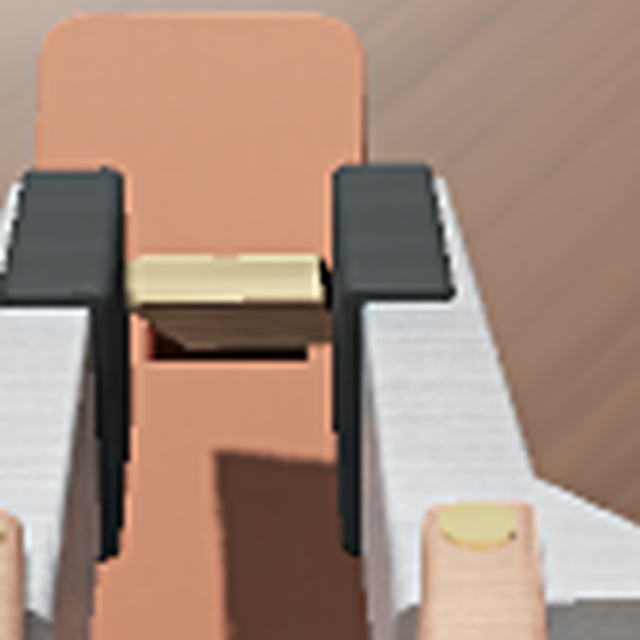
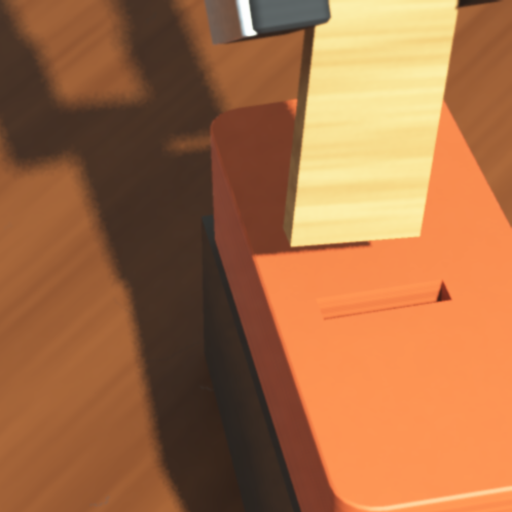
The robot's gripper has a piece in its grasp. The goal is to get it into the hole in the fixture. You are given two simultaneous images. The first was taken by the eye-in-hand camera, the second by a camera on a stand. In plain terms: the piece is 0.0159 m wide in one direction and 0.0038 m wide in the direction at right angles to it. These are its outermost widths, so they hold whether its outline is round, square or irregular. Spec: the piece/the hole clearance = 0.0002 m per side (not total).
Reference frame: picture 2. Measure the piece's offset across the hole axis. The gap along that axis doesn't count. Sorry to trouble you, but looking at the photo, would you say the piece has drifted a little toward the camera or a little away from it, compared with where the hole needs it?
toward
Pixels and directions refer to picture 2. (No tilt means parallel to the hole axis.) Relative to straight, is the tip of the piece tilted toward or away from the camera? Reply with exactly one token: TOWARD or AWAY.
TOWARD
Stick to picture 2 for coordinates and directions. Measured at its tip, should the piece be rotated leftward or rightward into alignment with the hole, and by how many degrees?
Rightward, 5°
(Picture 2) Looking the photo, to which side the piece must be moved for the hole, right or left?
Right
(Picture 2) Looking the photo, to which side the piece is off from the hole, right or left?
Left
